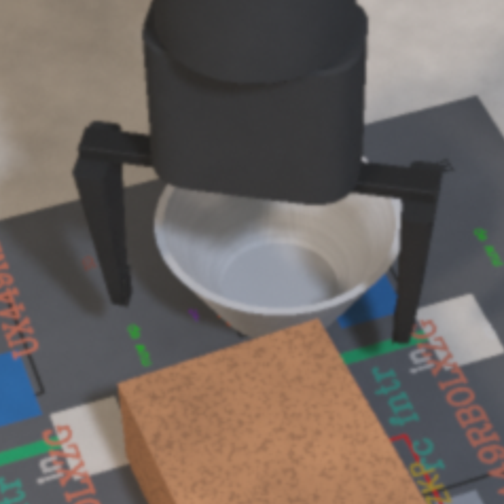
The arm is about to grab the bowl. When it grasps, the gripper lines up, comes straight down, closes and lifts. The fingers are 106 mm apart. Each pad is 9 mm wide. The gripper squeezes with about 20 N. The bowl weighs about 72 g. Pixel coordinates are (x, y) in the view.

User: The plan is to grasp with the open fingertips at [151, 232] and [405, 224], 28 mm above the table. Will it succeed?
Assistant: Yes.
